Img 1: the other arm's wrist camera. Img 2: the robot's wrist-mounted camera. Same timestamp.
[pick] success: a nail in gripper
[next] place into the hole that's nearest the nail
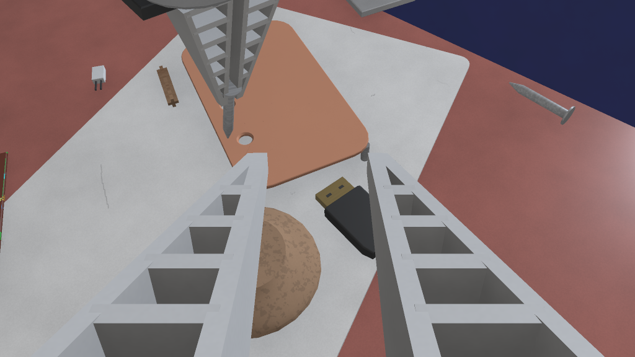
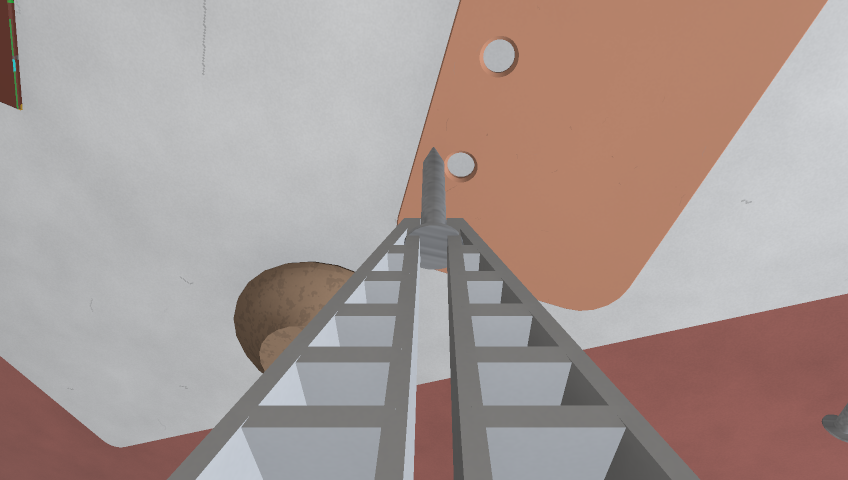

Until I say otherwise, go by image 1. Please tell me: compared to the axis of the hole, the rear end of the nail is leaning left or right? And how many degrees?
right, 9.2°
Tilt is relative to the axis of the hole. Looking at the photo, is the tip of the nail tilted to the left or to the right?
To the left.
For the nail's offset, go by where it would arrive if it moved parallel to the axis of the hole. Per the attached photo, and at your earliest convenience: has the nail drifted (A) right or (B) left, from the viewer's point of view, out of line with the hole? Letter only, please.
B
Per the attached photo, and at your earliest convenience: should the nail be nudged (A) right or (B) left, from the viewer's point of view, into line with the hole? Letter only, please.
A
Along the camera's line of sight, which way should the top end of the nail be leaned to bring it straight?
Away from the camera
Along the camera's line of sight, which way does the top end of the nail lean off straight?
Toward the camera
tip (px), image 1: (227, 138)
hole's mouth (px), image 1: (245, 138)
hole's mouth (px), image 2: (460, 166)
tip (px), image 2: (433, 148)
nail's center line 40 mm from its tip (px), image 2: (433, 237)
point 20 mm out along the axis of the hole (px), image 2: (457, 195)
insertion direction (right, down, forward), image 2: [0.10, -0.52, 0.85]
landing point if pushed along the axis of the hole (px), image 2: (434, 146)
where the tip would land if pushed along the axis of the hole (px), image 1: (228, 139)
